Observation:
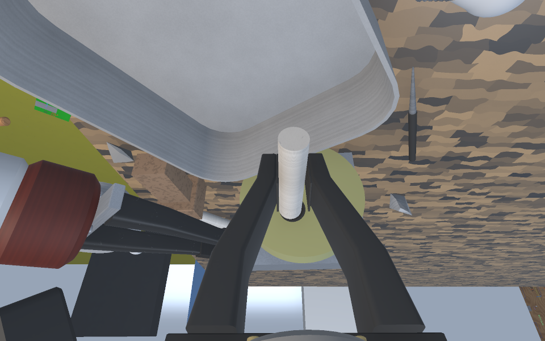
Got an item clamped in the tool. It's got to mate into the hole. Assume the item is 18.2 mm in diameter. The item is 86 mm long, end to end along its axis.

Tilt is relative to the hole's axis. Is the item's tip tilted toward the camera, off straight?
Yes.

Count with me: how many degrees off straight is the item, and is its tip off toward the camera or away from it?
4.7 degrees, toward the camera.

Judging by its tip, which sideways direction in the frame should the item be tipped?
Right

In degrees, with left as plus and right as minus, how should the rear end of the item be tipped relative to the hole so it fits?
+3.9°

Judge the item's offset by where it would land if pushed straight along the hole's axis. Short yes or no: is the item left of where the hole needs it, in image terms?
Yes

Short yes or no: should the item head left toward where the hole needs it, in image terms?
No

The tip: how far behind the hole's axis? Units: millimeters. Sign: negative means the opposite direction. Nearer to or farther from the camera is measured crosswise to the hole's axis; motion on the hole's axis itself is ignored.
-3

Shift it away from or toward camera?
Away
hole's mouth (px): [292, 208]
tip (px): [290, 208]
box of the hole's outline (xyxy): [281, 198, 303, 219]
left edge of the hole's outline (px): [281, 209]
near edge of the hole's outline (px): [293, 219]
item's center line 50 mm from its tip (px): [291, 174]
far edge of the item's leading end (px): [289, 199]
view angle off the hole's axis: 22.3°
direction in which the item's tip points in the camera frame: [0.02, 0.58, 0.81]
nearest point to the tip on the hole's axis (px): [292, 205]
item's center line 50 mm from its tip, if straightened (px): [287, 180]
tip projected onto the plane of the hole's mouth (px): [290, 212]
